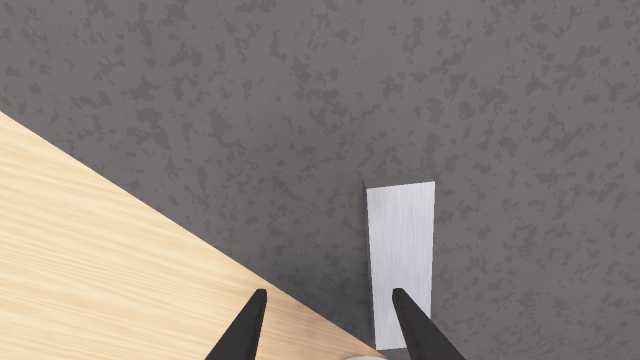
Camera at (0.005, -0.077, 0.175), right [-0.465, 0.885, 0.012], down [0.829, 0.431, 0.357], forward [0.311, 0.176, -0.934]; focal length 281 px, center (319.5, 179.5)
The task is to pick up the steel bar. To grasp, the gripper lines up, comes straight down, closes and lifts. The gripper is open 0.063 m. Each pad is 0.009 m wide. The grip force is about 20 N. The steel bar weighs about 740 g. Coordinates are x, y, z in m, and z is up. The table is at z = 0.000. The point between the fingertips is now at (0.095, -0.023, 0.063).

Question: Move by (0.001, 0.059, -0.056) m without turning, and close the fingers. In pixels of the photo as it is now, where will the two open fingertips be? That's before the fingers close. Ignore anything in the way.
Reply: (354, 267) and (440, 266)

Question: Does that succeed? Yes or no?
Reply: Yes
